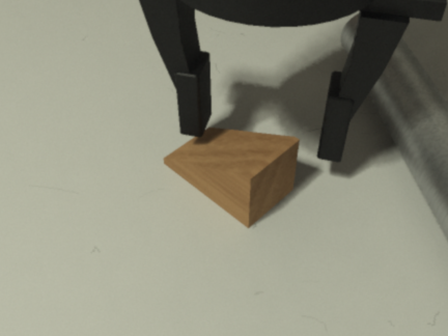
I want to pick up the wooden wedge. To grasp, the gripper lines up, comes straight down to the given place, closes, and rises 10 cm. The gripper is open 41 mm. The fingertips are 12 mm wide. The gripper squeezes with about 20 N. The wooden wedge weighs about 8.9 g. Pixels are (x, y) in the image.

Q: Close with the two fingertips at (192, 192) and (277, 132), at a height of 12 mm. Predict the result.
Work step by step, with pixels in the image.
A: Way in: clear.
The fingers overlap it by 8 mm from their tips.
Width at the pads: 23 mm
Once gripped, the pads press on it head-on.
Weight: about 8.9 g
Center of mass: (238, 168), 0 mm horizontally from the middle of where it's gripped
The pads can hold that.
Answer: It's held firmly, and lifts cleanly.
